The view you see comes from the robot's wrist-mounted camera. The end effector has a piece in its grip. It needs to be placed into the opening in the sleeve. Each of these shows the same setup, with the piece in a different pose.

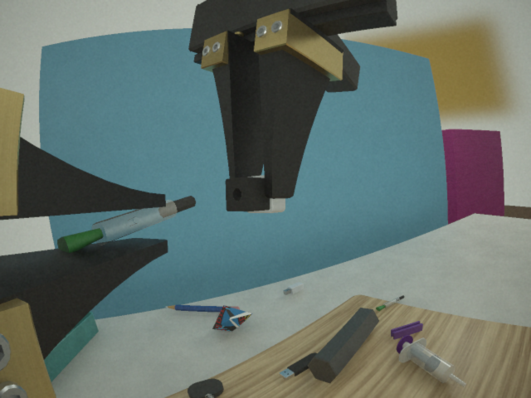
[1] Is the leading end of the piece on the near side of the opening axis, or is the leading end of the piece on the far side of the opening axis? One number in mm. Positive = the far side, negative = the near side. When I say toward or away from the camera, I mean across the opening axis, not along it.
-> 3

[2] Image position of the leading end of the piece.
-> (191, 201)

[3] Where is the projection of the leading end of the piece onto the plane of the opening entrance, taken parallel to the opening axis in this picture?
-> (232, 200)

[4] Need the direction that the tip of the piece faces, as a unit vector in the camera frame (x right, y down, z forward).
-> [0.47, -0.22, 0.86]

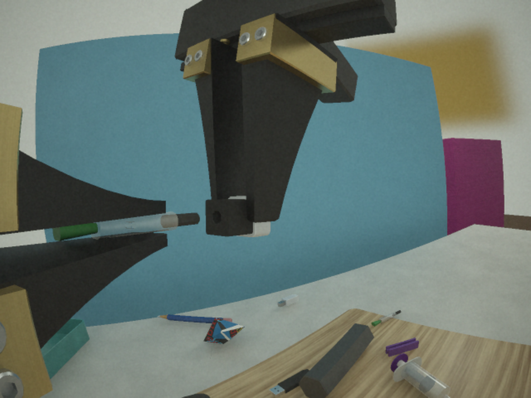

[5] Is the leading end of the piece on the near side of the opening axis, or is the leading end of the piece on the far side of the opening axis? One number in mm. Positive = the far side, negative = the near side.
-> 2

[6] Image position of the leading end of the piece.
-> (196, 218)

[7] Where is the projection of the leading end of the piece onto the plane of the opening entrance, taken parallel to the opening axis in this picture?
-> (213, 217)

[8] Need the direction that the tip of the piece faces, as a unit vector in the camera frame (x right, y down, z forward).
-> [0.55, -0.02, 0.83]

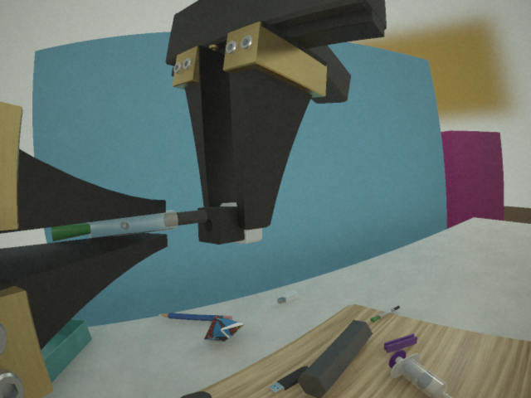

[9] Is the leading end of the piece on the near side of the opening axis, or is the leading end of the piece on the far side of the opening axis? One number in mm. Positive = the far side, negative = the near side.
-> -8

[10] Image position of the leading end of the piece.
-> (204, 215)

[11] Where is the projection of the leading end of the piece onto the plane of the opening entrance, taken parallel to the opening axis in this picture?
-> (220, 214)

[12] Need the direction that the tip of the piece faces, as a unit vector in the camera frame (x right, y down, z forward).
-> [0.77, -0.07, 0.63]

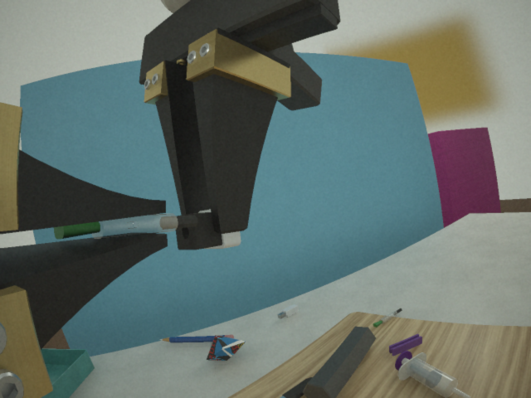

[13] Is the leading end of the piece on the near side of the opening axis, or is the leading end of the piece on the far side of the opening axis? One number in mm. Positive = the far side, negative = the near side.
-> -8

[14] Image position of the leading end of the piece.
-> (193, 220)

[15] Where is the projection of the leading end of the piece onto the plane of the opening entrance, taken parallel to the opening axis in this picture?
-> (194, 220)

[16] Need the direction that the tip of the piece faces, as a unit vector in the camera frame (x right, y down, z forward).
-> [0.50, 0.01, 0.87]

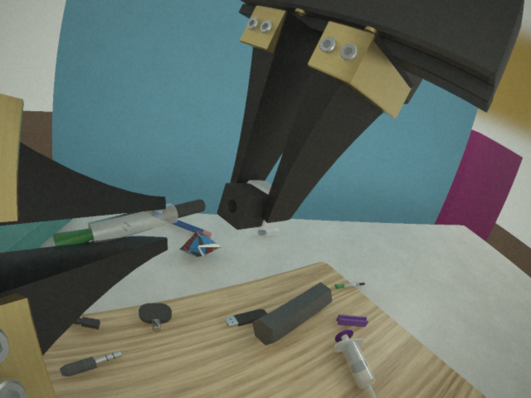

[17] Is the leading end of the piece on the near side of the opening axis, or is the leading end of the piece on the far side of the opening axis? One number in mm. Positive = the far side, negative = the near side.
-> 2

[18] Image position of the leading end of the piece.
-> (202, 205)

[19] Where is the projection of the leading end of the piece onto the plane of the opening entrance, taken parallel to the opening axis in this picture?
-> (228, 203)

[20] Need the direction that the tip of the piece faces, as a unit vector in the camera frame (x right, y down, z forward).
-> [0.72, -0.20, 0.66]

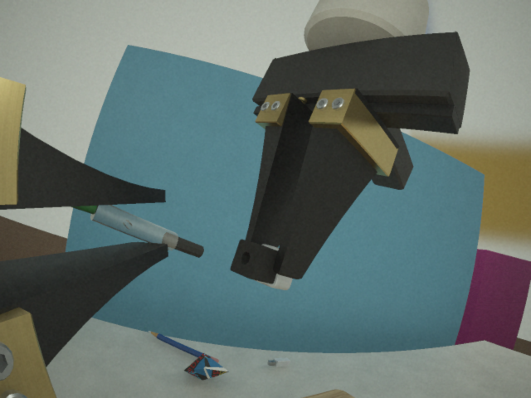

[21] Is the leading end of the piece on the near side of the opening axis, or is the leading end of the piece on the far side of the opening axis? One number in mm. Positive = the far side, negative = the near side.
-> 1

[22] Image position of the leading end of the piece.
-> (200, 251)

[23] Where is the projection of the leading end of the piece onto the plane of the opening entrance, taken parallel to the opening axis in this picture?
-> (241, 264)

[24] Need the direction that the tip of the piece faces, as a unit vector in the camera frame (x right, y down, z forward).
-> [0.68, 0.39, 0.62]
